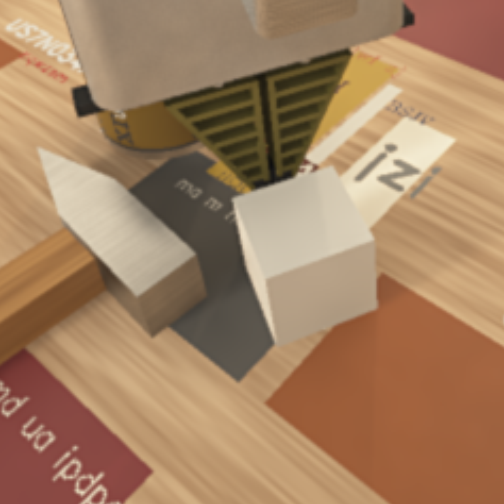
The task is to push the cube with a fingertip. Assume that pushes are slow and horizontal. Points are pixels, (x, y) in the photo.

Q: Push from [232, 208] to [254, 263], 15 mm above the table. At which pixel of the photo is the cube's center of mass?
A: [305, 253]

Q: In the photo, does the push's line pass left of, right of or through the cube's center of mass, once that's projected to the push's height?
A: Left of it

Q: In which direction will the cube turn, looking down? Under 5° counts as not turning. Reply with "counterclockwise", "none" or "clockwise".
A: counterclockwise
